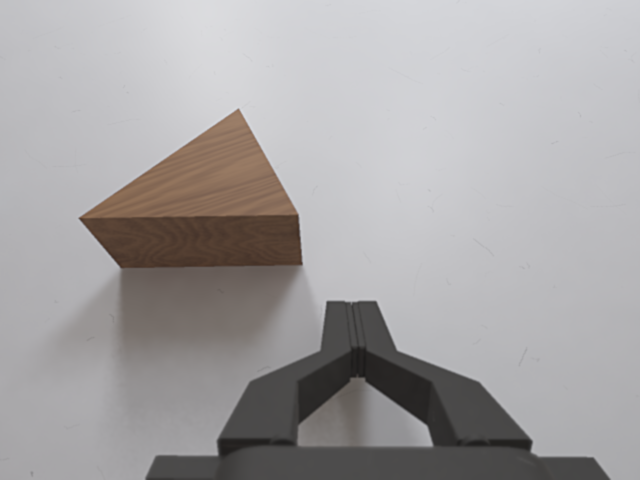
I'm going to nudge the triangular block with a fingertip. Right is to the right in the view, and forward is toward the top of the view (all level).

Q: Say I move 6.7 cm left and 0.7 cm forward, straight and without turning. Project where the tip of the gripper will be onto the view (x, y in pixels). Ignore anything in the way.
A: [163, 297]

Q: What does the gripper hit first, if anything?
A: Nothing
